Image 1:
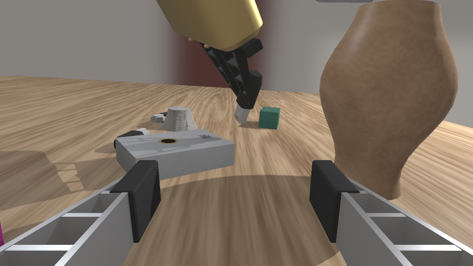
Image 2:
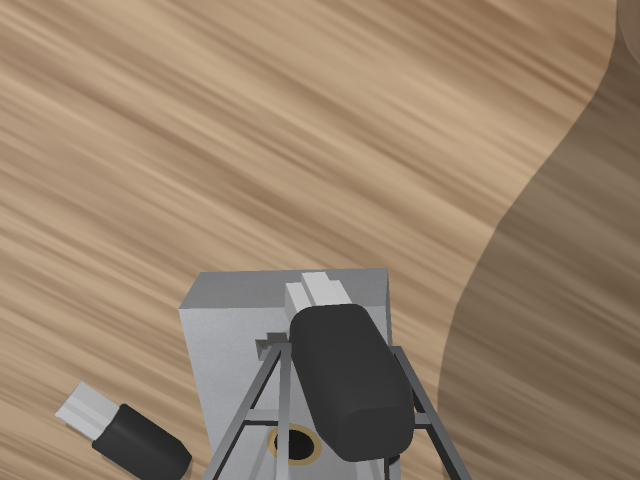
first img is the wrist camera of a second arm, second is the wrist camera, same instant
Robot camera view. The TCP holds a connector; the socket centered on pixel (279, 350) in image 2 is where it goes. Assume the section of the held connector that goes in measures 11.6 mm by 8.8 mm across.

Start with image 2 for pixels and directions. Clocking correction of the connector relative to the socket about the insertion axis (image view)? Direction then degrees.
CCW 9 deg

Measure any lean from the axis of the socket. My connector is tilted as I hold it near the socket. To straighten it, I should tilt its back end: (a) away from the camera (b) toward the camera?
a

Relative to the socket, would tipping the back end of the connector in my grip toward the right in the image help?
No

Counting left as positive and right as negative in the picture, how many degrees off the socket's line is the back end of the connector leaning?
-19°

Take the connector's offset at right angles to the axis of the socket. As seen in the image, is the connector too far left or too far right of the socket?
Too far right

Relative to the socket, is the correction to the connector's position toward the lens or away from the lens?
Away from the lens
